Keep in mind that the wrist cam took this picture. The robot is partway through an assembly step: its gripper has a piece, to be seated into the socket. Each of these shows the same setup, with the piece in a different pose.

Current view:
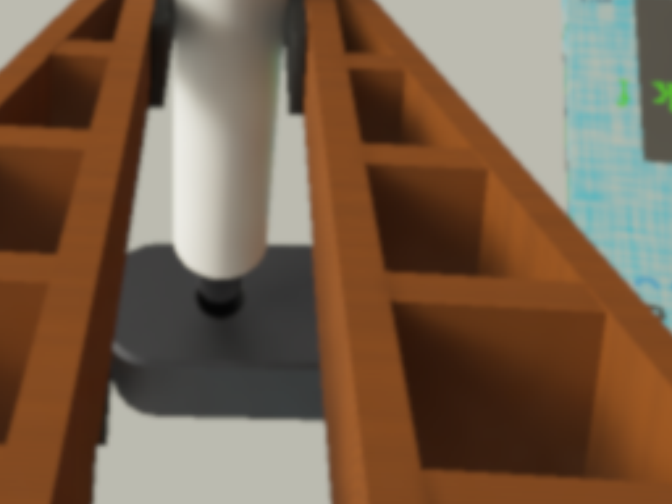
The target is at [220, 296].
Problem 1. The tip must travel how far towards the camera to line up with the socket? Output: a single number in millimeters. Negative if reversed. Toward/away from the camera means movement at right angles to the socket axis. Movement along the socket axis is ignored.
-1
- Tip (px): [219, 282]
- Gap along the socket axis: 6 mm

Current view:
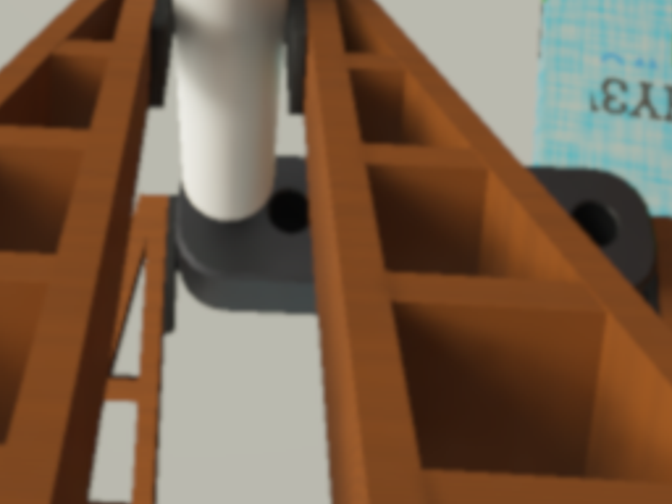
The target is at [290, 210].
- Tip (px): [228, 206]
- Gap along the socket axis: 1 mm

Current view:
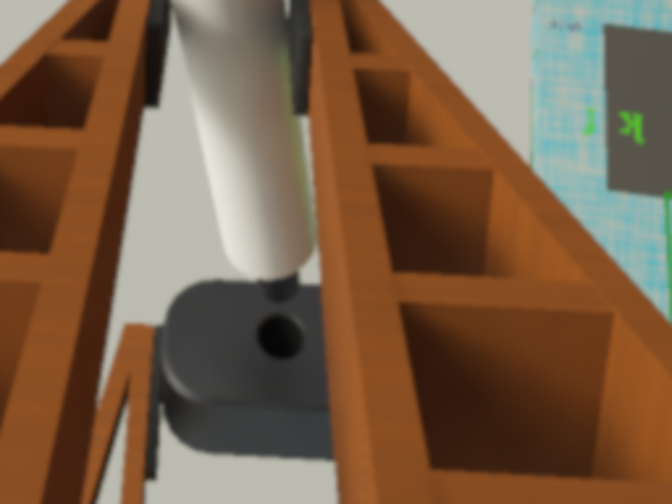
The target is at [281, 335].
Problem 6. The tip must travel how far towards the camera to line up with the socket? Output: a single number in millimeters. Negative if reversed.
+2
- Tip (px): [279, 283]
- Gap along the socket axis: 11 mm

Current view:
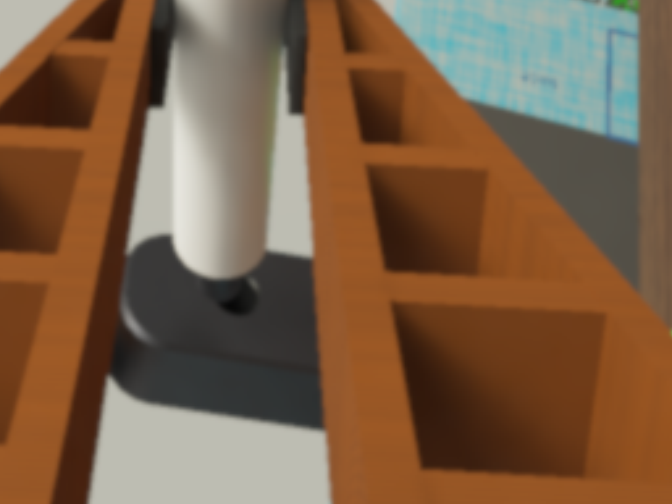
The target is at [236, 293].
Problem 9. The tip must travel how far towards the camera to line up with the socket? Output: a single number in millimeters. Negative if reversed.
-6
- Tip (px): [219, 282]
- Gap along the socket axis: 9 mm

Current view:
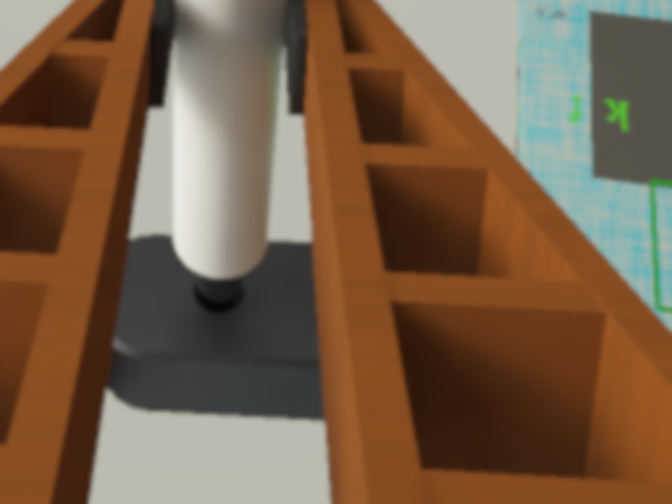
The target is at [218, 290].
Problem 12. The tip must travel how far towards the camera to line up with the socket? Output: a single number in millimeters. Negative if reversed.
0
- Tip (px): [219, 282]
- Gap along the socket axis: 2 mm

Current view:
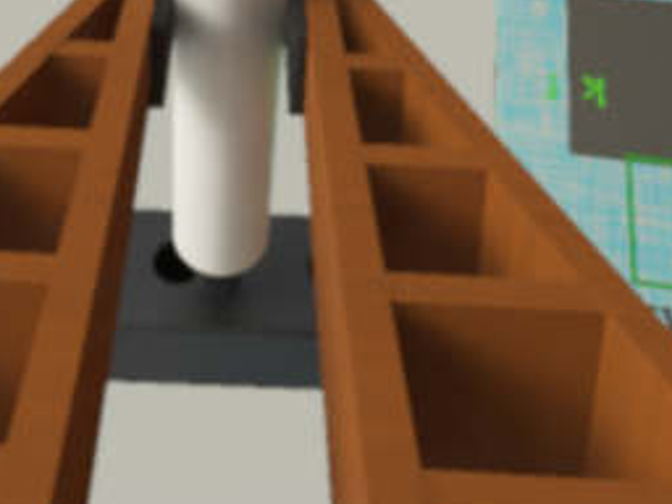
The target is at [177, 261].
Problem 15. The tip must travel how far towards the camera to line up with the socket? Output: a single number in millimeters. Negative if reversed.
-3
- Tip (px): [219, 278]
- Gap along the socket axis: 1 mm

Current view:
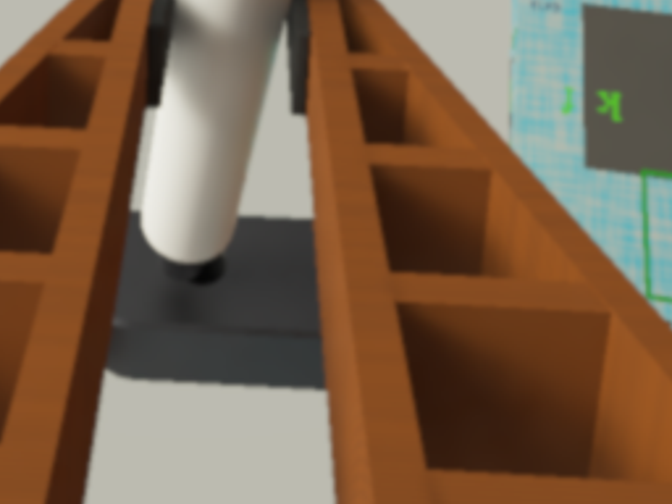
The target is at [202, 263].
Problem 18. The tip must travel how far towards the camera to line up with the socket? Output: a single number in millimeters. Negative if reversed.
-3
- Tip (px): [180, 261]
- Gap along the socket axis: 5 mm

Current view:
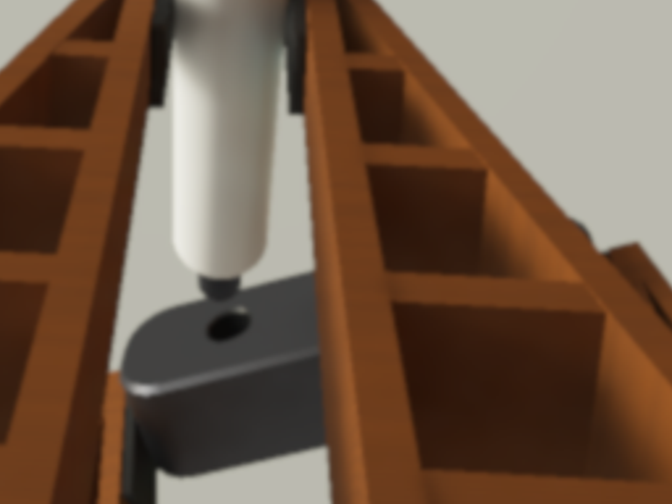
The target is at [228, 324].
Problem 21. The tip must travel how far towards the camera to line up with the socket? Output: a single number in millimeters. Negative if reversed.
-6
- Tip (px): [219, 282]
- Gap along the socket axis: 11 mm
